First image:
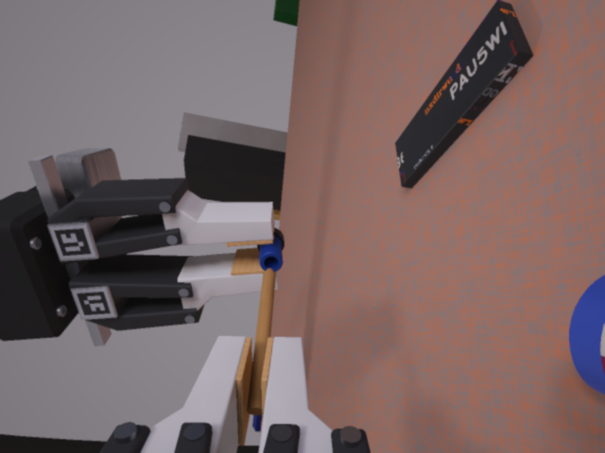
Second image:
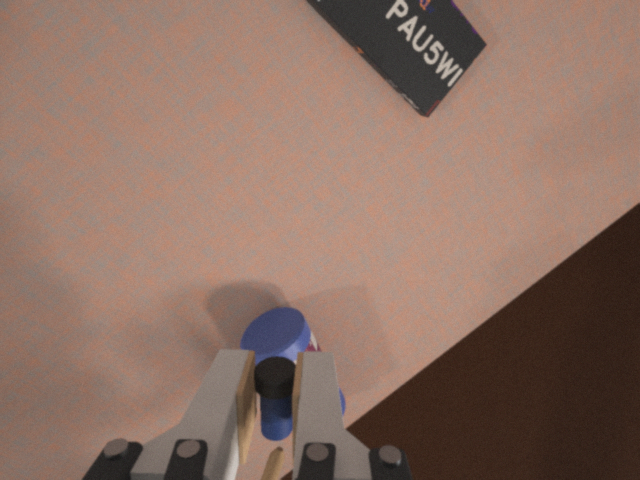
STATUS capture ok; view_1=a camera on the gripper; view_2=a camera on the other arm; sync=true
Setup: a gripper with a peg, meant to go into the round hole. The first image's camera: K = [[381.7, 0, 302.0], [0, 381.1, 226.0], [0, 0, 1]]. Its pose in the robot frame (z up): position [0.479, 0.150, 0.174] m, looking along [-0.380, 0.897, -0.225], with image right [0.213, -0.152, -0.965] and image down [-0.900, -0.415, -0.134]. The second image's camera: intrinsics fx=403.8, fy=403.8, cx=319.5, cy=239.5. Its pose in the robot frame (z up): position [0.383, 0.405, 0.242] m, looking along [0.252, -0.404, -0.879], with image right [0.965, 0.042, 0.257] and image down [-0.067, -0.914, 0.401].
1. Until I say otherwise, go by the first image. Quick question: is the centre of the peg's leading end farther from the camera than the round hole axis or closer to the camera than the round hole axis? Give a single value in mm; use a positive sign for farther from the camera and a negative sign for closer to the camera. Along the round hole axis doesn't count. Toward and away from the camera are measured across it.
-1
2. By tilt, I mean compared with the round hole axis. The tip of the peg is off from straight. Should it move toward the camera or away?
away
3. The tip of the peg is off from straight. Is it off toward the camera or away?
toward
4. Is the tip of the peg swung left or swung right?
It's swung right.
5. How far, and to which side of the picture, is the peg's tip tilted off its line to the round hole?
5° to the right
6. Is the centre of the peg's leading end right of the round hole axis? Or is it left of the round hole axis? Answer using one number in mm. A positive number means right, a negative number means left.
-1
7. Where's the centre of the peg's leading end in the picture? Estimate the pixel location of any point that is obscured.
(269,270)
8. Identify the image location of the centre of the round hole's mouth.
(271,262)
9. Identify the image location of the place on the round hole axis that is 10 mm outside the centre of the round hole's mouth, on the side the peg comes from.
(271,274)
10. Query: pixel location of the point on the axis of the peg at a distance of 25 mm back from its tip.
(264,320)
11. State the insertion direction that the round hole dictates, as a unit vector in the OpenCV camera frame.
[-0.09, -0.40, 0.91]
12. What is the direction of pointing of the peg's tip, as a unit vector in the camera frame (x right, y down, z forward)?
[0.01, -0.66, 0.75]
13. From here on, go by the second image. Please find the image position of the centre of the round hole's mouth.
(276,429)
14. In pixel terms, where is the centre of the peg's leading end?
(279,449)
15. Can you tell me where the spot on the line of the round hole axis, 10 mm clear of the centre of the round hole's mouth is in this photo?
(277,452)
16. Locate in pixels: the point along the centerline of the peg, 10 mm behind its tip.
(271,472)
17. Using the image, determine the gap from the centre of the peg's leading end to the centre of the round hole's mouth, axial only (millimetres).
8
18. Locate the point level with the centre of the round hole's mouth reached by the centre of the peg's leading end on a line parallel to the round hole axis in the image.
(279,430)
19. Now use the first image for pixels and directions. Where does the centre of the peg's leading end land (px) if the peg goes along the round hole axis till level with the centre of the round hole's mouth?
(269,260)
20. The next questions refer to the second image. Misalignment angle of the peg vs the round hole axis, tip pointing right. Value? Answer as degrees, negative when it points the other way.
17
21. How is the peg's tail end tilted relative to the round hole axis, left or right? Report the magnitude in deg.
17° left
